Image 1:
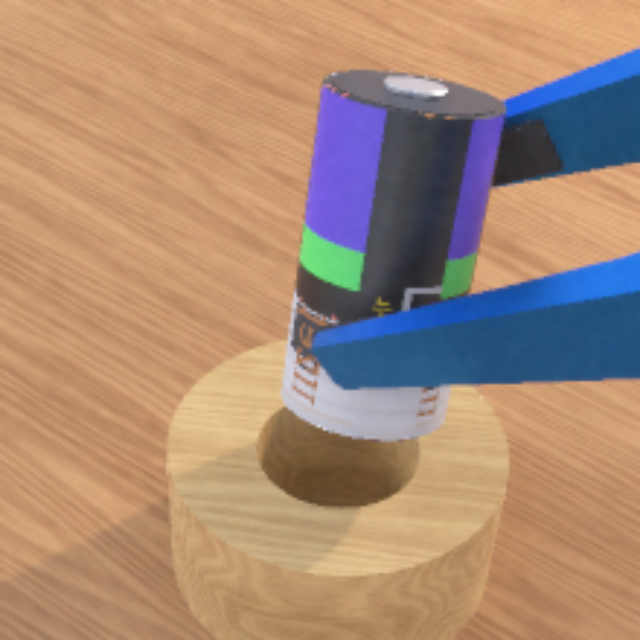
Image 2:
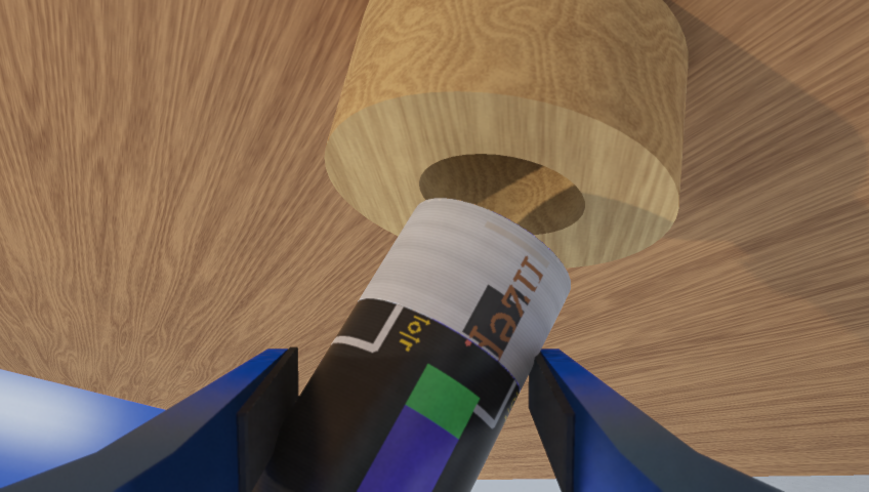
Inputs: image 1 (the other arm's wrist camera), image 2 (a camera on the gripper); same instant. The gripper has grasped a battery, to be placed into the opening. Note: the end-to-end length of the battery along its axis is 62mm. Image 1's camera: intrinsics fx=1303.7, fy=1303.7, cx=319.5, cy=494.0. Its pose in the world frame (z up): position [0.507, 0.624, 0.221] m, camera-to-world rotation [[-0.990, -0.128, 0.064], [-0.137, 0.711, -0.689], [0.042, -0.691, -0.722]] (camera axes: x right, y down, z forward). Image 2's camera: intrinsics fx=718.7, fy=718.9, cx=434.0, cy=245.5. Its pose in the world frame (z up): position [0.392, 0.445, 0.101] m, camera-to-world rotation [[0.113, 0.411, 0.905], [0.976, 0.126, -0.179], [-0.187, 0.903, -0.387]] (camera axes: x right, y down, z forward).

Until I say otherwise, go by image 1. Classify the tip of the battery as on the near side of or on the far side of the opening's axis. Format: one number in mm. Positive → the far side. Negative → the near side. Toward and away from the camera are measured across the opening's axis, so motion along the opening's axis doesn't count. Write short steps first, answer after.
Image 1: tip at (363, 403), opening at (338, 448)
Image 2: tip at (491, 251), opening at (500, 198)
Let g be the gap along the axis, d the offset away from image 1's camera, and s the offset to the right in image 1
s ≈ 4.3 mm
In image 1 it looks 9.4 mm out along the axis: 0.72 g + 0.7 d - 0.01 s = 9.4
In image 2 it looks -0.1 mm across the axis (right is positive): -0.98 d - 0.17 s = -0.1
Solving: g = 13.7 mm, d = -0.6 mm
Final answer: -0.6
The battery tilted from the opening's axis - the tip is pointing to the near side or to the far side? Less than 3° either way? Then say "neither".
near side
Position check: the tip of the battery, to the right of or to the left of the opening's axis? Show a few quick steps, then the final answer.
Tip at (363, 403), opening at (338, 448)
Gap along the axis ≈ 13.7 mm
Pushed straight in, it lands at (358, 452)
Its miss has a component of 20.6 px right
Scale that way ≈ 4.84 px/mm
Offset = 20.6 / 4.84 = 4.3 mm
Final answer: right
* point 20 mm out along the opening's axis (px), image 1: (343, 375)
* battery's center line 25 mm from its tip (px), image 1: (382, 284)
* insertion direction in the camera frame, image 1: [-0.04, 0.69, 0.72]
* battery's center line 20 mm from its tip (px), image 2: (441, 340)
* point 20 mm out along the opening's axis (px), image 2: (484, 289)
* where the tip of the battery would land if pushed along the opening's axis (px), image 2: (502, 188)
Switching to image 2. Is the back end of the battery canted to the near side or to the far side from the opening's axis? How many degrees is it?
1° to the near side
